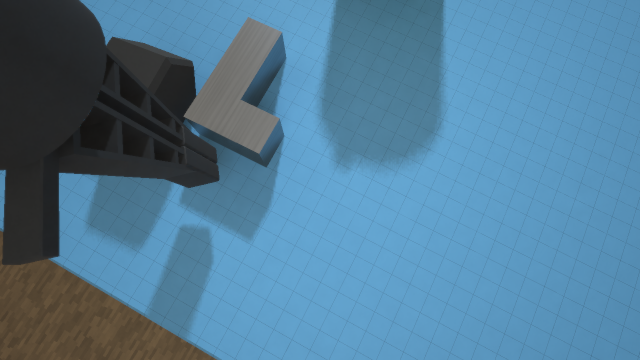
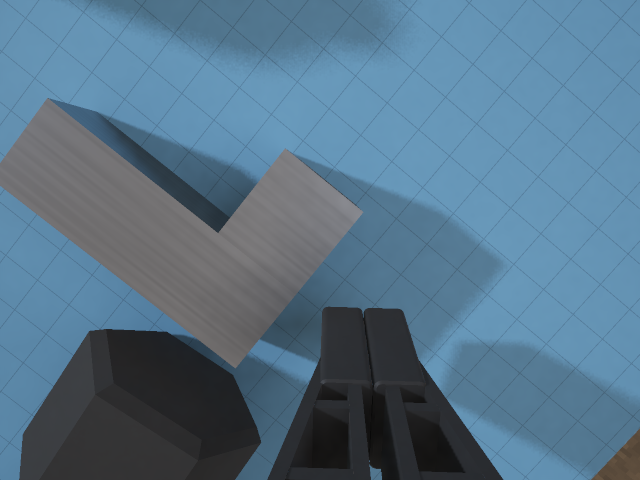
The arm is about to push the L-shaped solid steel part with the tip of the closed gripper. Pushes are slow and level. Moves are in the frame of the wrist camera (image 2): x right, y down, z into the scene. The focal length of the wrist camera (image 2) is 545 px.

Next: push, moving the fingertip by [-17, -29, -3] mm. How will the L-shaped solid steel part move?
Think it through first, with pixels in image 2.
The push goes from [361, 343] to [296, 233].
In image 2, it goes mostly up.
The center of mass is at [195, 227]. Projected to the push's height, it's at [185, 231].
The push's line passes right of the center of mass.
Pushing up, right of the center of mass, turns it counterclockwise.
Answer: It slides, and turns counterclockwise by about 20° (seen from above).

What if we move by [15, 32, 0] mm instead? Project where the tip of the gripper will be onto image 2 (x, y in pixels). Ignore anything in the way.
[418, 462]

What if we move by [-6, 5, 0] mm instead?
[338, 363]
